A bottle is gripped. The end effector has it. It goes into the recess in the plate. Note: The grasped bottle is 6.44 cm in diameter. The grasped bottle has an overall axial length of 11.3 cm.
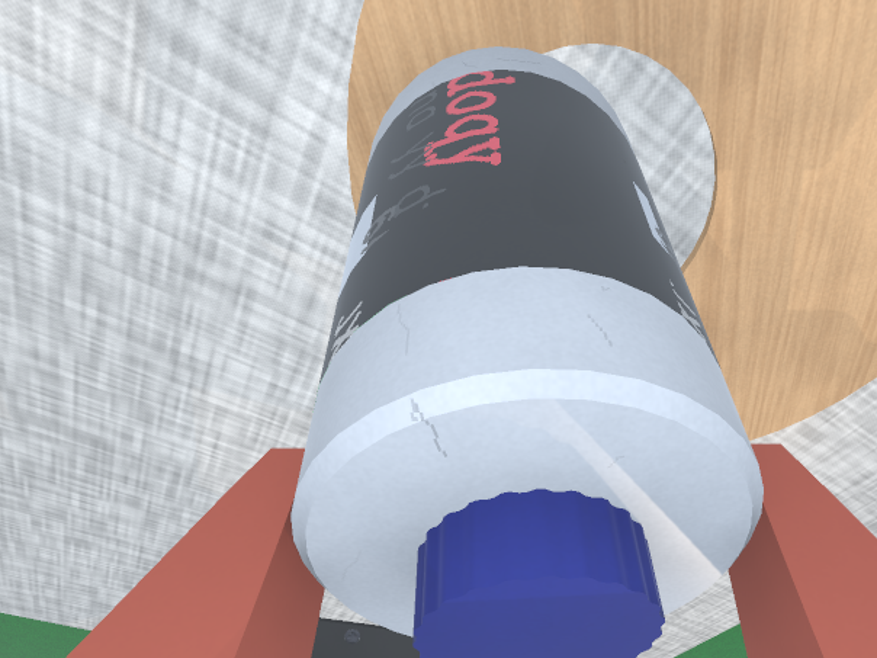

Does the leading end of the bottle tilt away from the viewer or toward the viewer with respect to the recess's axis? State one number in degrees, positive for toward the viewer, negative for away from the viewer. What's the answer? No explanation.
2
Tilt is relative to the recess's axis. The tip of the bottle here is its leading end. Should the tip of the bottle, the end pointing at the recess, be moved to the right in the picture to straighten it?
Yes
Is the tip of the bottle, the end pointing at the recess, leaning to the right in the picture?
No
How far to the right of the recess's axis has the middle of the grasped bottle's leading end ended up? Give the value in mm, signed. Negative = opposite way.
-19.3
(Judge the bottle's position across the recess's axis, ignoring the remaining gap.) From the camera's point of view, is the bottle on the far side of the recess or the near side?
The near side
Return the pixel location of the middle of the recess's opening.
(582, 211)
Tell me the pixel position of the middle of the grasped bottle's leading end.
(504, 209)
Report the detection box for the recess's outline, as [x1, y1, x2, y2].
[449, 44, 717, 327]
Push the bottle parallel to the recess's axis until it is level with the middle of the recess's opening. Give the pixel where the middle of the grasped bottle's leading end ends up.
(504, 201)
